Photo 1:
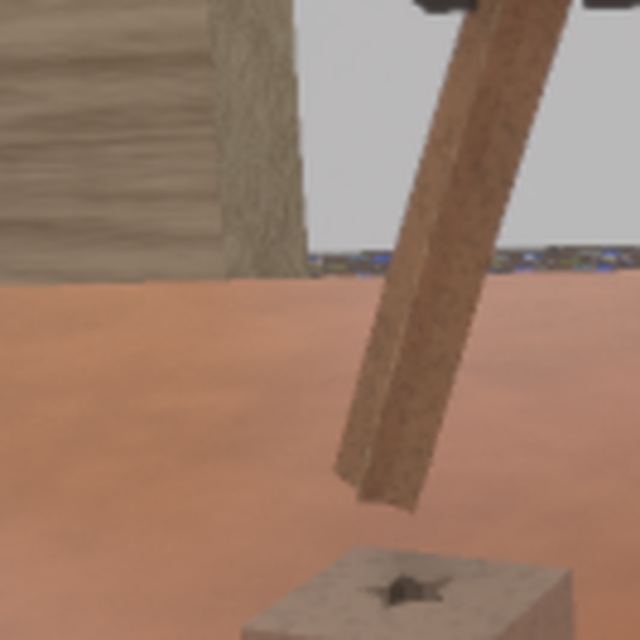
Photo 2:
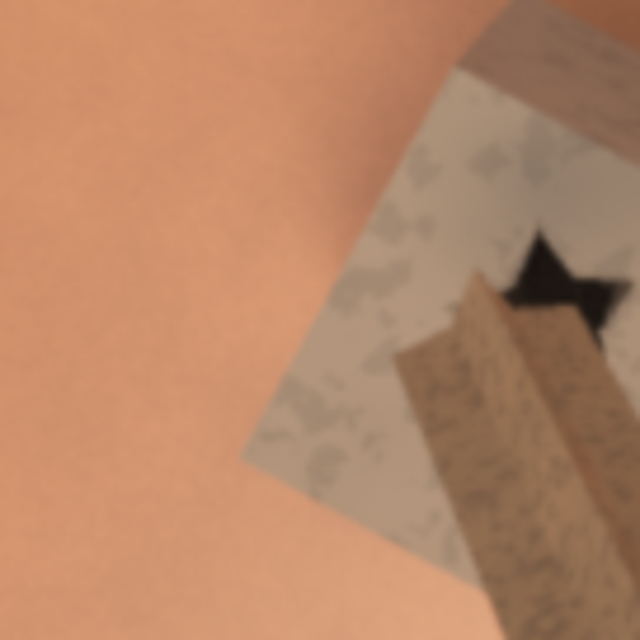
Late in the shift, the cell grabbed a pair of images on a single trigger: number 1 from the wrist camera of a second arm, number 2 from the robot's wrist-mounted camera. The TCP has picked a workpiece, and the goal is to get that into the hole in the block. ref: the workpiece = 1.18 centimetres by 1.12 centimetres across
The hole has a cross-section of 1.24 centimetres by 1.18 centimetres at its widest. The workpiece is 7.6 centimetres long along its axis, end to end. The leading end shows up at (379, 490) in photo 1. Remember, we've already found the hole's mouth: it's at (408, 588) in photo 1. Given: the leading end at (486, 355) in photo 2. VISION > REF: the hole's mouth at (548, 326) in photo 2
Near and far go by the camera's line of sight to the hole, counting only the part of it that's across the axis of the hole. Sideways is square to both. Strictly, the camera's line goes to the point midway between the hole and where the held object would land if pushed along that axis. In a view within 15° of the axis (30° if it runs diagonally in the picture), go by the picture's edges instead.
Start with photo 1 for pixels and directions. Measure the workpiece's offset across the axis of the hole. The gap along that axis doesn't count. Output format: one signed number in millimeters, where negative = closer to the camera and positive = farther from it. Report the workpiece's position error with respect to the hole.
1.5
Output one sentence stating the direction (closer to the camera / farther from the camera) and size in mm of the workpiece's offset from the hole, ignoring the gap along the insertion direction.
The workpiece is 1.5 mm farther from the camera.
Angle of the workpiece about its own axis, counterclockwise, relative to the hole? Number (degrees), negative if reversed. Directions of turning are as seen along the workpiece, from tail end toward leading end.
+1.4
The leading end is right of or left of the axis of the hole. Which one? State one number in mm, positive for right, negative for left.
-2.5
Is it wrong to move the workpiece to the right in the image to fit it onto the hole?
No
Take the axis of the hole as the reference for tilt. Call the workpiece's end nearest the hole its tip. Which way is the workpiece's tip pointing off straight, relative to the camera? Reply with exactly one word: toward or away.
away
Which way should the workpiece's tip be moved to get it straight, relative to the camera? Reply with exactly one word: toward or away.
toward
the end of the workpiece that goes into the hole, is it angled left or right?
left
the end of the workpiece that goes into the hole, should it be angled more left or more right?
right
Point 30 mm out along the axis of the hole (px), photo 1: (389, 355)
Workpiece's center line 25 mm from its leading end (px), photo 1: (431, 308)
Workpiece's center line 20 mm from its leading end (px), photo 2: (555, 500)
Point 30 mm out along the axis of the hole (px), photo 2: (491, 461)
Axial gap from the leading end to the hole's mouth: 12.7 mm
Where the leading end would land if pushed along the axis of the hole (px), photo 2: (511, 305)
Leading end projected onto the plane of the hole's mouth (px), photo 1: (388, 586)
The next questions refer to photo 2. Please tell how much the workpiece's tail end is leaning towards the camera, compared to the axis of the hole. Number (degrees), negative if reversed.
-0.8
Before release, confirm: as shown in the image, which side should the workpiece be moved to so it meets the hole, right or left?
Right
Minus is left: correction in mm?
2.9 mm
